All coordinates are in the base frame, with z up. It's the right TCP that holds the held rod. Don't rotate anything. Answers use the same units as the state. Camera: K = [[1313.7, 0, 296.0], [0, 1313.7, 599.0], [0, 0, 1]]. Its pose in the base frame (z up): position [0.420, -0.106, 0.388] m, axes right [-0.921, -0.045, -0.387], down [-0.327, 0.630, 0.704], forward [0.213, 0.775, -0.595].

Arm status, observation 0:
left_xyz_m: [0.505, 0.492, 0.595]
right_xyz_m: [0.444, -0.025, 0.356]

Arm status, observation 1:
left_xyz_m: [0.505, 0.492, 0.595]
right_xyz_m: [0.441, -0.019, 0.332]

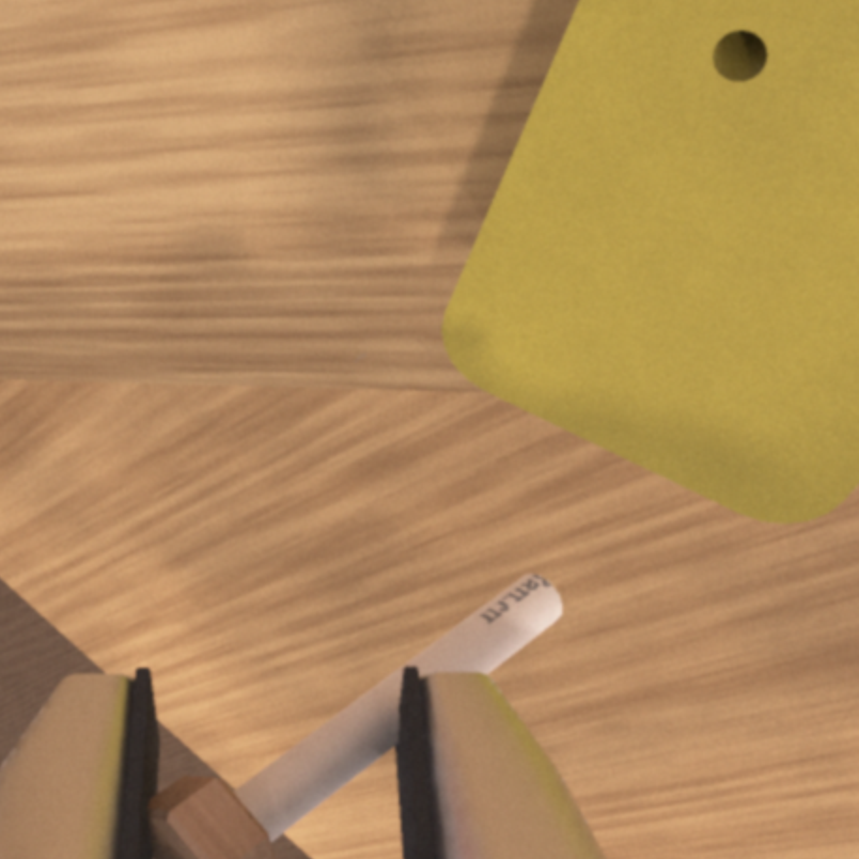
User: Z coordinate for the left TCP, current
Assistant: 0.595 m
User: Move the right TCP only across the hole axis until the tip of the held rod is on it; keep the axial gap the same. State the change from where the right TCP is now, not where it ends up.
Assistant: [0.001, -0.020, 0.000]
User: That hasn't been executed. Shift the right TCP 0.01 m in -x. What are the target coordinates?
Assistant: [0.431, -0.019, 0.332]
